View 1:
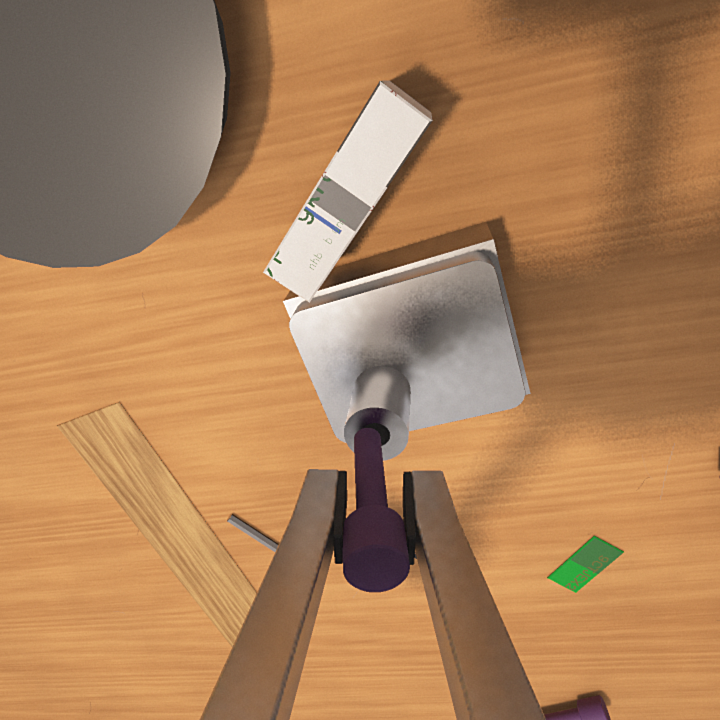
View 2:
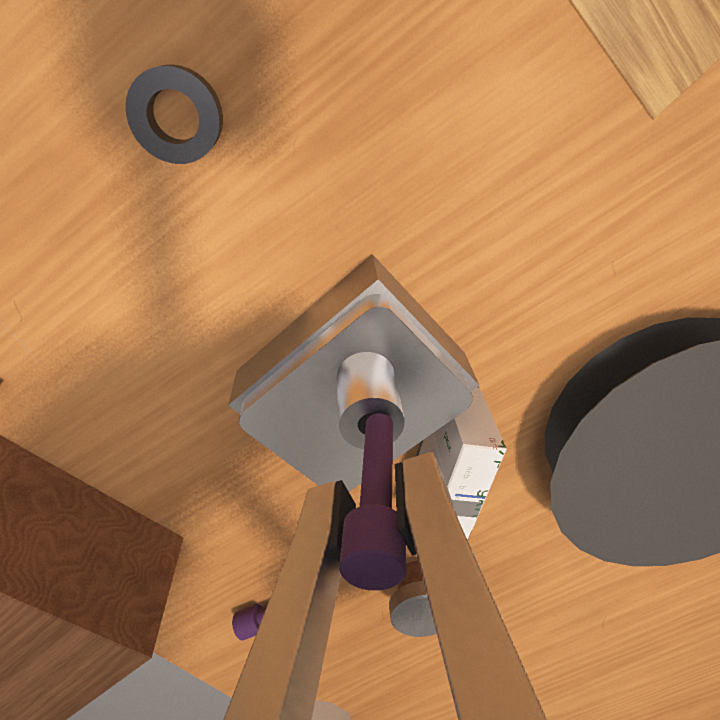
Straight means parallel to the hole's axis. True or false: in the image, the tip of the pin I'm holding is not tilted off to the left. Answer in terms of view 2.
True
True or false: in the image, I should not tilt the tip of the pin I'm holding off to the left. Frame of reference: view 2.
False
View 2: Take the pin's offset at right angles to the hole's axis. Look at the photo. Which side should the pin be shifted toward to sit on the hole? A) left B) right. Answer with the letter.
A
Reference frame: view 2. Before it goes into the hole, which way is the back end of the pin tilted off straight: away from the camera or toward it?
The back end is tilted 2° away from the camera.
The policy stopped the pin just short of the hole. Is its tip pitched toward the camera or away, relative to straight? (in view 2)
Its tip is pitched toward the camera.
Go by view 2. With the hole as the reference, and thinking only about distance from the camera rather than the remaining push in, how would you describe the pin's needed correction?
Further from the camera
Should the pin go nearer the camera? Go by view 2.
No
